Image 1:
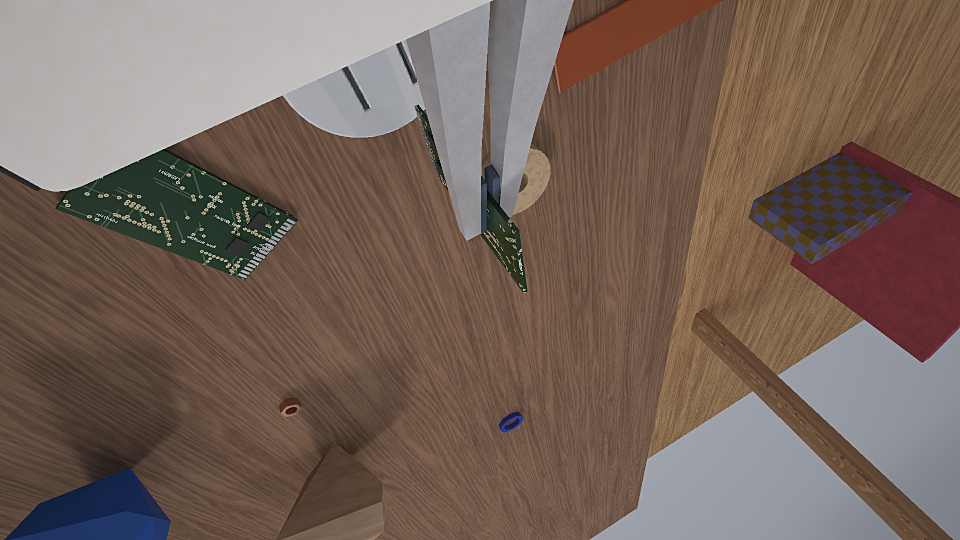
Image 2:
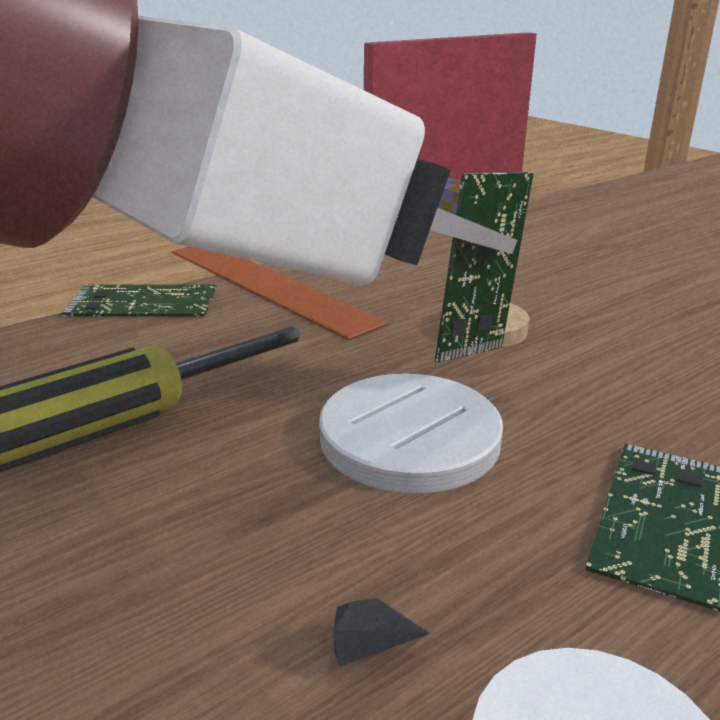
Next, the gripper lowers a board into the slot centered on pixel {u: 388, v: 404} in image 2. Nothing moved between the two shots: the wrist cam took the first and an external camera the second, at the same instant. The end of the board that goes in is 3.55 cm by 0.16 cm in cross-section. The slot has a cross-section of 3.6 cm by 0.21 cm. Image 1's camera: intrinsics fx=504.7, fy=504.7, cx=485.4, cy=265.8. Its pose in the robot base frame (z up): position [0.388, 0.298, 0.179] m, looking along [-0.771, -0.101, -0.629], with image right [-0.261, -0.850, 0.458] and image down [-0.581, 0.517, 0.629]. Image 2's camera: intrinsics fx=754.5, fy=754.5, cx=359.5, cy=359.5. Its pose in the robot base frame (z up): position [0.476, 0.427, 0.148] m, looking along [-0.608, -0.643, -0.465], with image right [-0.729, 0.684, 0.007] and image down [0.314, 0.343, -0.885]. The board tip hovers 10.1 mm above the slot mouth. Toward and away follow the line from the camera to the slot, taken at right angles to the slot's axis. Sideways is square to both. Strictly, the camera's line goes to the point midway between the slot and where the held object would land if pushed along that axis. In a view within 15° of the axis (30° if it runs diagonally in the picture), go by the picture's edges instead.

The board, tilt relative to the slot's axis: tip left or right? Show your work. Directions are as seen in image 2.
Tip at (469,354)
50 mm back along its center line: (491,222)
If it were straight, that would be at (480,225)
The difference has a component of 11.7 px right
At about 2.91 px/mm, that's 11.7 / 2.91 = 4.0 mm
Its rear end leans asin(4.0 / 50) = 5° that way, so its tip points left
Answer: Left

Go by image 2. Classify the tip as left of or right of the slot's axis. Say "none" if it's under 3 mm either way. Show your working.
Tip at (469,354), slot at (388,404)
Gap along the axis ≈ 10.1 mm
Pushed straight in, it lands at (467,378)
Its miss has a component of 76.8 px right
Scale that way ≈ 2.72 px/mm
Offset = 76.8 / 2.72 = 28.2 mm
Answer: Right

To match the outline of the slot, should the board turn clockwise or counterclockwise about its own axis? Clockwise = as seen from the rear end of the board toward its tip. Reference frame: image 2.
Counterclockwise

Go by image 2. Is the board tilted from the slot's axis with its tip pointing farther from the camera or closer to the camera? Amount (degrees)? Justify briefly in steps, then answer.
If it were straight, the board would be seen about 63° from end-on
It's seen about 70° from end-on
Its rear end leans 70 - 63 = 7° farther from the camera, so its tip points closer to the camera
Answer: Closer, 7°

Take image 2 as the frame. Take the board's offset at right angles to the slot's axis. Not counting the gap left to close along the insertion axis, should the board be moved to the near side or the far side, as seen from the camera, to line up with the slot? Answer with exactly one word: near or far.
near

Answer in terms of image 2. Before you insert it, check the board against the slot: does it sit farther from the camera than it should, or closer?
Farther
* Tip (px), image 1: (427,142)
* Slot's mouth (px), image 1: (396,37)
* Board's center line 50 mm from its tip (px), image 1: (494,228)
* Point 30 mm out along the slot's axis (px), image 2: (391,328)
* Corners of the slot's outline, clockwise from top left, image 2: (349,421), (420,386), (425,388), (354,423)
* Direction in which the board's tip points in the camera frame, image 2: [-0.10, 0.92, 0.37]
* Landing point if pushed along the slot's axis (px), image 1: (417,130)
